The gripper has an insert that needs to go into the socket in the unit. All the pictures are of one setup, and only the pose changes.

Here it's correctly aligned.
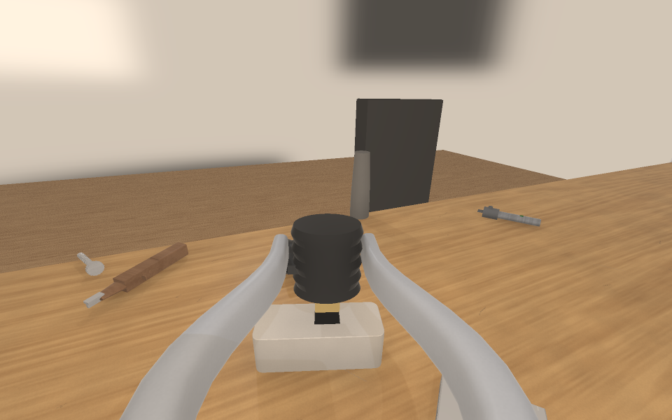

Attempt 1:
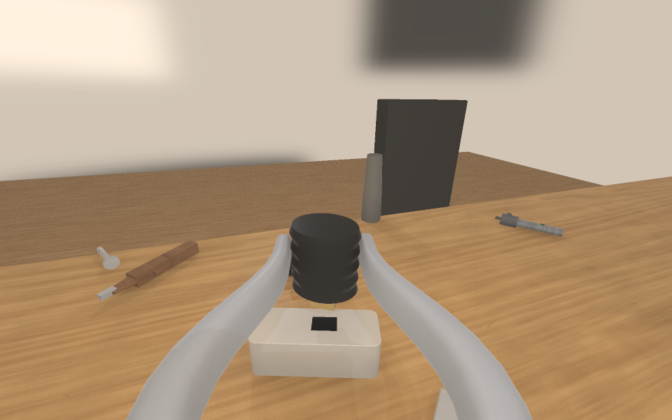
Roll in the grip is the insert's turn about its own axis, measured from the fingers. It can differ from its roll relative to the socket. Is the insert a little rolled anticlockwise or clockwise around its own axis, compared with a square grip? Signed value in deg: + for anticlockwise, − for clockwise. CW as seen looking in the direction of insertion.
-15
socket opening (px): (324, 323)
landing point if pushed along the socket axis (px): (324, 316)

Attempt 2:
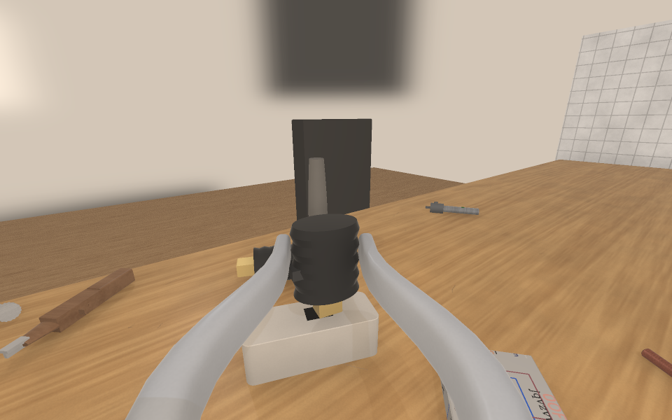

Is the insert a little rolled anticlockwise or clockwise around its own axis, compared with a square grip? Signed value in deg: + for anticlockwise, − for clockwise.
22
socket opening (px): (318, 312)
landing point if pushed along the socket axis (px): (327, 310)

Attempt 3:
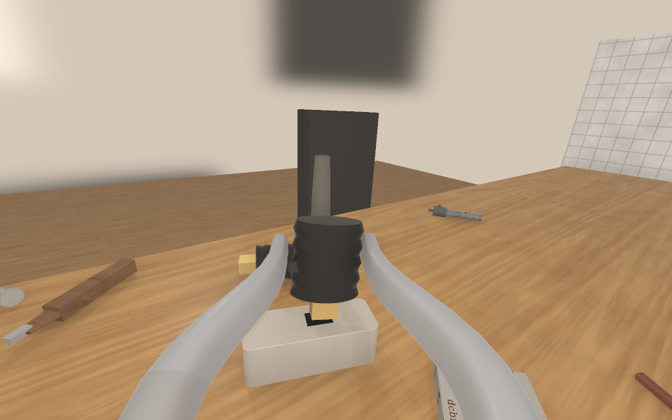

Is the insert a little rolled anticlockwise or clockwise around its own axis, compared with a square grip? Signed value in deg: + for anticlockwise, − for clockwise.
9
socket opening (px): (318, 317)
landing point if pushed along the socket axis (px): (322, 323)

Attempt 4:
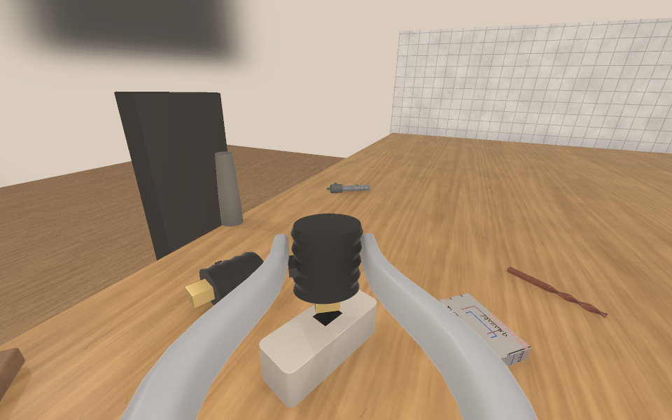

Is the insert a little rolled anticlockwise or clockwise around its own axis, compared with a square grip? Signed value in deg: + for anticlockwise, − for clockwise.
8
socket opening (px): (327, 314)
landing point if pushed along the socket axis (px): (326, 316)

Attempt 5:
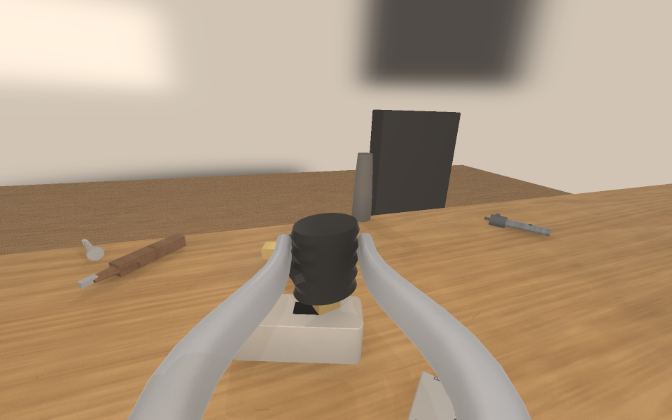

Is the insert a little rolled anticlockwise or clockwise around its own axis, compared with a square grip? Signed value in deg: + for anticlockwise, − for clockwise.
27
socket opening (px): (306, 308)
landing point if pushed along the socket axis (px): (325, 307)

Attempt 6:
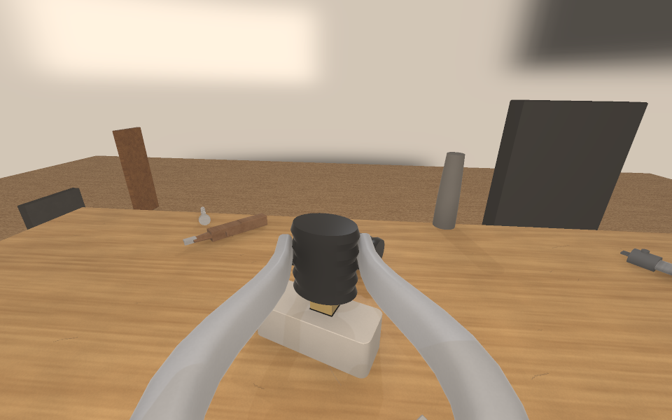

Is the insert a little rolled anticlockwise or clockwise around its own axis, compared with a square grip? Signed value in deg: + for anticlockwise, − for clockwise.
-28
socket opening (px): (324, 307)
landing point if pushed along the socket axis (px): (324, 306)

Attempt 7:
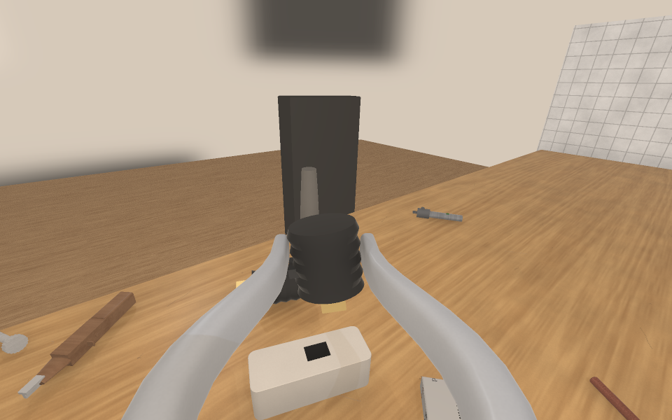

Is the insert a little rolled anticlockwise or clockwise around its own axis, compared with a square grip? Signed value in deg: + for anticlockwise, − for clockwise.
1
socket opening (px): (317, 351)
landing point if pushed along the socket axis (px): (332, 350)
